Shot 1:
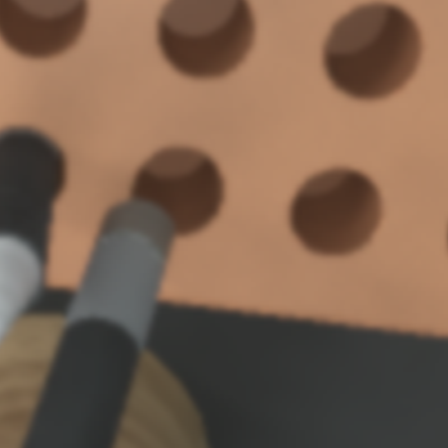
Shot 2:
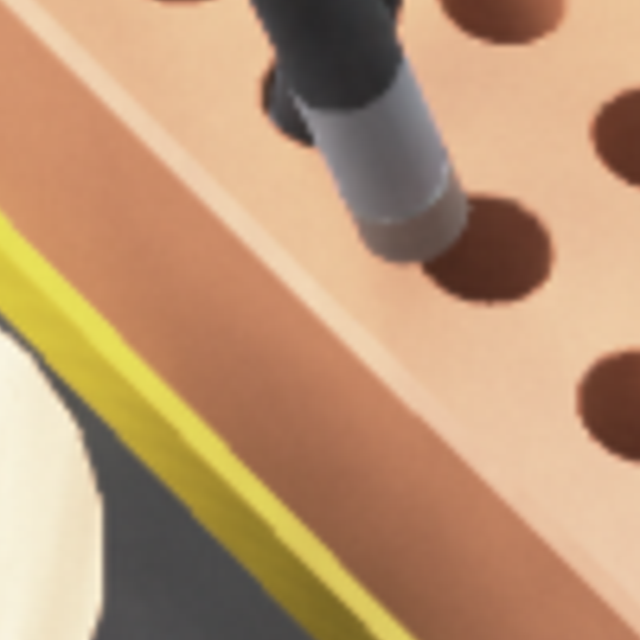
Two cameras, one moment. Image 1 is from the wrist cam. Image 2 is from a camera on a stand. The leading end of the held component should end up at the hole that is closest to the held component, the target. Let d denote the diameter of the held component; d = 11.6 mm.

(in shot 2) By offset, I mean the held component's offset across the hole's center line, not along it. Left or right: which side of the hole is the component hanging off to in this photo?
left
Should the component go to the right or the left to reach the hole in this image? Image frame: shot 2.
The right
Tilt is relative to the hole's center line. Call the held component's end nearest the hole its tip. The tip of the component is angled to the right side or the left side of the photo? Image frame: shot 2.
It is angled to the right side.
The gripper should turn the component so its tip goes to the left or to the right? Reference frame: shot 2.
So the tip goes to the left.
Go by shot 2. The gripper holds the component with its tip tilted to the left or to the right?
The tip is tilted to the right.
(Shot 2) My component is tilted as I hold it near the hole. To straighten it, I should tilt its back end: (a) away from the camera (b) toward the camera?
a
